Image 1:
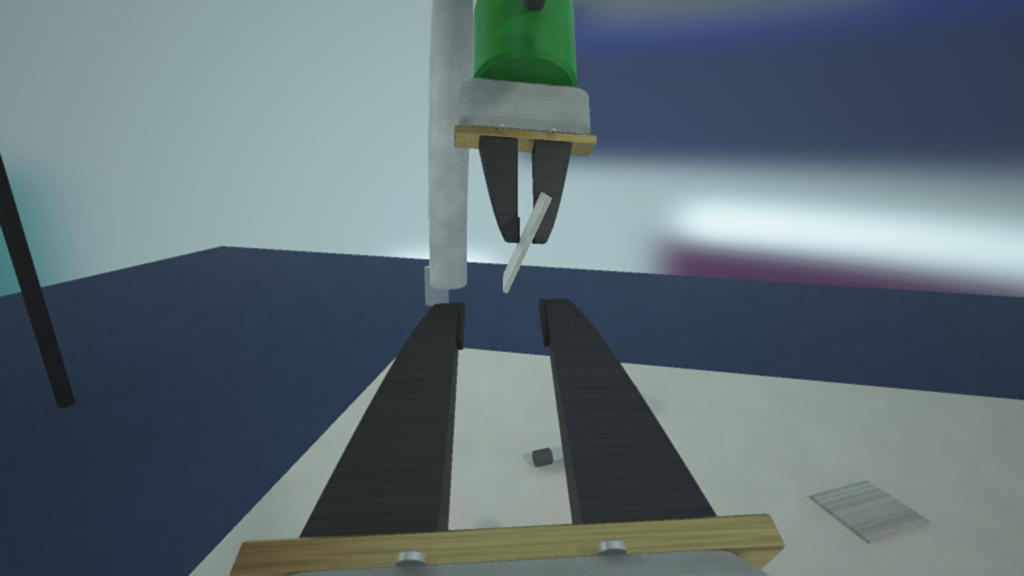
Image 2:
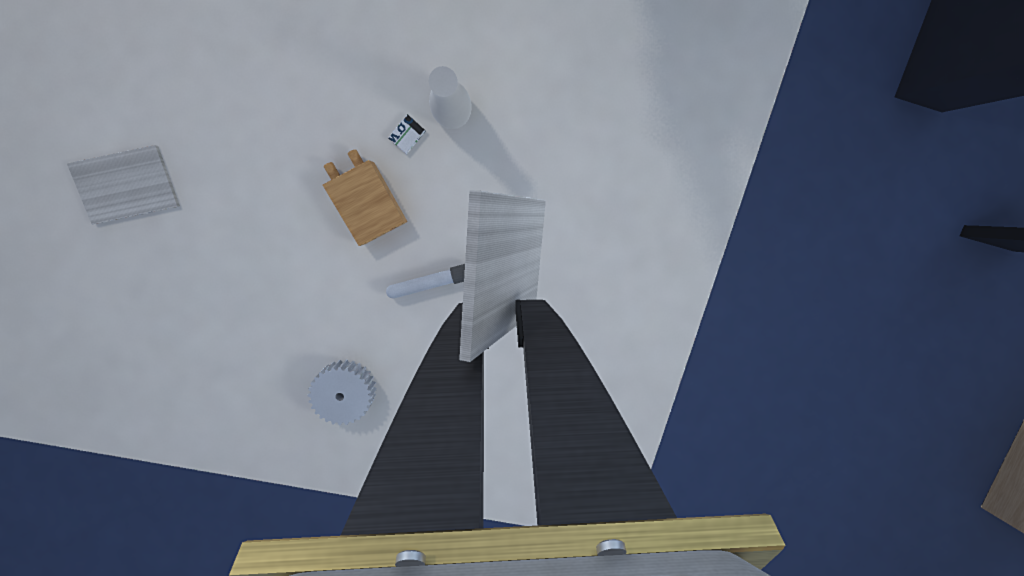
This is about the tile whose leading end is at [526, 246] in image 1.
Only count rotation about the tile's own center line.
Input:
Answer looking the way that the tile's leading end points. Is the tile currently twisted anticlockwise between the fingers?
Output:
yes
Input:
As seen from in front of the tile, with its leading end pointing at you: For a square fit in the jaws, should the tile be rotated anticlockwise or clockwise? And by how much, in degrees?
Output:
anticlockwise, 21°
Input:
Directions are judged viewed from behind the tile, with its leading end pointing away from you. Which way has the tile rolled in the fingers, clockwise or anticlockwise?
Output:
anticlockwise
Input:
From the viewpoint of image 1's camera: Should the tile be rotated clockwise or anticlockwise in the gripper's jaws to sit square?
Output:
anticlockwise
